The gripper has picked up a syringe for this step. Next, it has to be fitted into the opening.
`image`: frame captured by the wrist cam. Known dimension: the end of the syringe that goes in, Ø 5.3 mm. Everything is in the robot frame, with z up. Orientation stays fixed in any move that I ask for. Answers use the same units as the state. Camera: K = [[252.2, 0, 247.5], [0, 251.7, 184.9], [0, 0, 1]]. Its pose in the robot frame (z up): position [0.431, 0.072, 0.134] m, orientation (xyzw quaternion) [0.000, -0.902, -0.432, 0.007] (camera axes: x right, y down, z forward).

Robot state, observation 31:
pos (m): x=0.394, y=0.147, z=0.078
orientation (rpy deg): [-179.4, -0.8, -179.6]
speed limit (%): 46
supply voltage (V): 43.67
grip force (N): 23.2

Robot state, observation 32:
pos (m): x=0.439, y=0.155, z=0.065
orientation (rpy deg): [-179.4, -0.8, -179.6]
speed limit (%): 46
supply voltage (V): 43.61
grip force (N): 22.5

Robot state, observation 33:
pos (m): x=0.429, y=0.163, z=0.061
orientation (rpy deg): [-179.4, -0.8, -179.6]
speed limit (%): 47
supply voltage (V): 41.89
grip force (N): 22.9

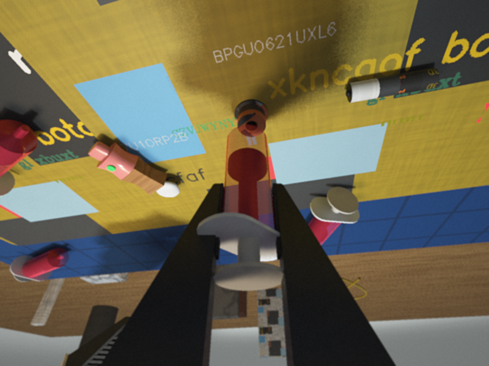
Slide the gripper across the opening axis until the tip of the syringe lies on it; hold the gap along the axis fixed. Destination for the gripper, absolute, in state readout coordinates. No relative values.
x=0.426, y=0.165, z=0.061
